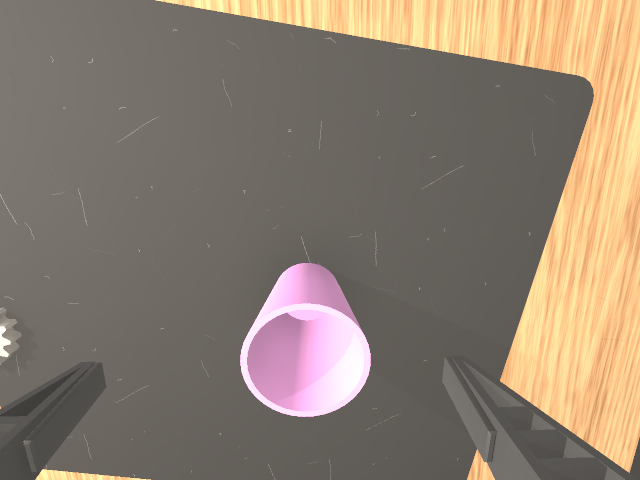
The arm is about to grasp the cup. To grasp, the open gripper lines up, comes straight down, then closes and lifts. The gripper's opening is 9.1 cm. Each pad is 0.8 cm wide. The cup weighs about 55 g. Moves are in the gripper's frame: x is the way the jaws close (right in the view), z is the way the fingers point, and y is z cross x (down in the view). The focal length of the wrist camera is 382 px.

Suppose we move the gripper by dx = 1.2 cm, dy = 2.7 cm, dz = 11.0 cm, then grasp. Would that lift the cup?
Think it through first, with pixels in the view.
Open fingertips: (234, 293) and (394, 291)
Their height above the table: 6.5 cm
Way in: clear.
The fingers overlap it by 2.4 cm from their tips.
They only catch its edge, so the first finger pushes it aside.
Answer: No

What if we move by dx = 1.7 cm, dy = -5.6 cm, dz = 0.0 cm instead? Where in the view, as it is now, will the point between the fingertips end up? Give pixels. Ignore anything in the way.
(340, 159)

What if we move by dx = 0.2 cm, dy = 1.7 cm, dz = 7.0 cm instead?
(294, 310)

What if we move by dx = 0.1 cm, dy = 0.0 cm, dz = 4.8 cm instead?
(287, 295)
